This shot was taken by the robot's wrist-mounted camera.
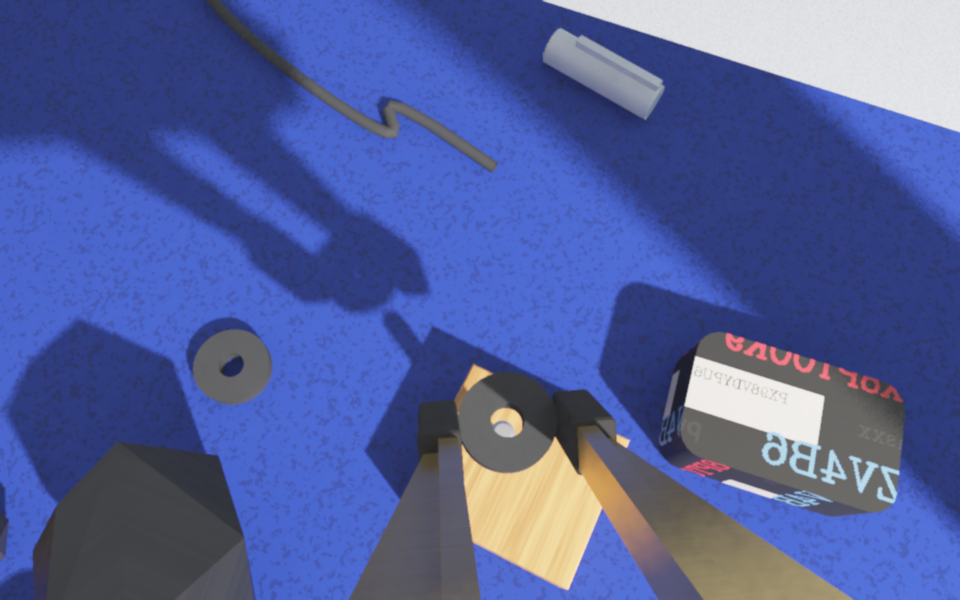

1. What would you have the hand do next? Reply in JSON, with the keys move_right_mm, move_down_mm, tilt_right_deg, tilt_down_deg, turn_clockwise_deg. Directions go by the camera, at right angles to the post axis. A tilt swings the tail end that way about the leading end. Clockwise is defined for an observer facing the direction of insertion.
{"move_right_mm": 0.0, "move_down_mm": 0.0, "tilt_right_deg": 0, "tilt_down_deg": 0, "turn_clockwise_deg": 0}
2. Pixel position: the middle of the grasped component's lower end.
(506, 424)
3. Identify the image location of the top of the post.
(502, 432)
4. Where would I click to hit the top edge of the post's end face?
(502, 423)
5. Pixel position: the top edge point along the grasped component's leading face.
(505, 377)
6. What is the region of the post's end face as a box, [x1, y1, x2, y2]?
[494, 423, 511, 440]
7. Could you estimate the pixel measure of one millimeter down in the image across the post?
3.9
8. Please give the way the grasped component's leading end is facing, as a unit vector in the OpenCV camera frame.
[-0.04, 0.34, 0.94]
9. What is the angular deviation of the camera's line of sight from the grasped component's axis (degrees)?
11°
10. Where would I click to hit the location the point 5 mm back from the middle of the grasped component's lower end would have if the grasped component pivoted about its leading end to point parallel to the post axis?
(507, 420)
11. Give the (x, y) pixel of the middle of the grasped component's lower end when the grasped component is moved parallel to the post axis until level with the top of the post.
(502, 432)
